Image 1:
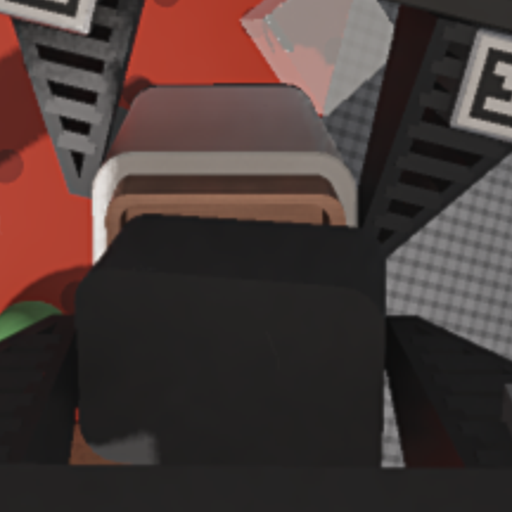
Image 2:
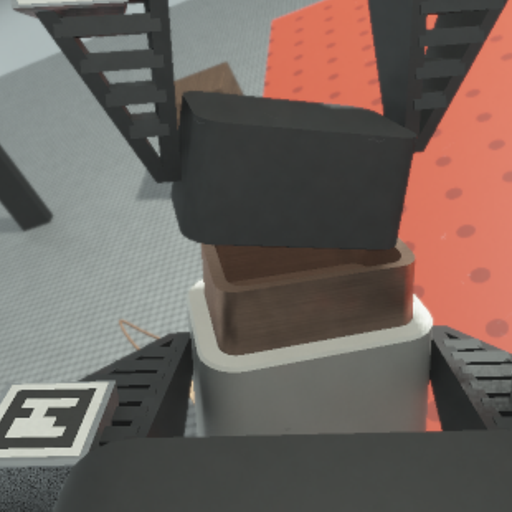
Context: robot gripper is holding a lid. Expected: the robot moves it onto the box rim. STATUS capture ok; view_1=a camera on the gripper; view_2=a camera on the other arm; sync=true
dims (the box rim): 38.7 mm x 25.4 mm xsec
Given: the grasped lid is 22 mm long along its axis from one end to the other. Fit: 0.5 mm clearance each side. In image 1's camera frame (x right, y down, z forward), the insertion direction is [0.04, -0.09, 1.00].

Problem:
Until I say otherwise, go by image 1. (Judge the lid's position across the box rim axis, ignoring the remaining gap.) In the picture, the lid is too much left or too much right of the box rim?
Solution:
Too much right
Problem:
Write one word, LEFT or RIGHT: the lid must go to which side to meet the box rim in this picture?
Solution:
LEFT
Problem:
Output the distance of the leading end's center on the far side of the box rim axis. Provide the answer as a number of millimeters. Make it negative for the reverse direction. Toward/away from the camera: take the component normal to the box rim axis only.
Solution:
+4.0
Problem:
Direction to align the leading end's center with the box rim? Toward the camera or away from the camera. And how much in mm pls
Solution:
toward, 4.0 mm
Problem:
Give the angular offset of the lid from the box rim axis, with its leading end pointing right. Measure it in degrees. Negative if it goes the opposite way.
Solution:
+11
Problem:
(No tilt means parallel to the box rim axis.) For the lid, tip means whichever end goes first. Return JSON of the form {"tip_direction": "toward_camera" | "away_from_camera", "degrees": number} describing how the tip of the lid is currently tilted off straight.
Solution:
{"tip_direction": "toward_camera", "degrees": 3}
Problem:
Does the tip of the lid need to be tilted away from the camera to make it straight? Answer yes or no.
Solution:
yes
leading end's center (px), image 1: [249, 305]
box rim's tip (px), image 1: [224, 271]
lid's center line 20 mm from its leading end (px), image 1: [226, 371]
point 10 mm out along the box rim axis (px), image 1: [225, 295]
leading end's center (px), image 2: [280, 219]
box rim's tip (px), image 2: [303, 245]
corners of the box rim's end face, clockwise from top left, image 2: [198, 230], [371, 207], [422, 262], [216, 295]
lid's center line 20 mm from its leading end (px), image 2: [294, 122]
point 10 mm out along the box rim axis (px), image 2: [303, 199]
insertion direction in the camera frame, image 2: [0.02, 0.95, 0.31]
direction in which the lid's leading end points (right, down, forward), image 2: [-0.14, 0.97, 0.21]
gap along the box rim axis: 4.6 mm
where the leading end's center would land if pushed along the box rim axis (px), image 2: [280, 239]
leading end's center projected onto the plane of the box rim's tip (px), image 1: [248, 294]
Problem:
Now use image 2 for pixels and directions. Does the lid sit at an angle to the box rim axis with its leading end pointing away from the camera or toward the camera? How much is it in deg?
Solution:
toward, 6°
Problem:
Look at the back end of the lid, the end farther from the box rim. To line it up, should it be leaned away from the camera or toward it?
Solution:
Toward it
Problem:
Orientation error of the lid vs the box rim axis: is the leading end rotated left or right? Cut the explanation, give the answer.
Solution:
left
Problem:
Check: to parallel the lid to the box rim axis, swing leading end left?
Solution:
no
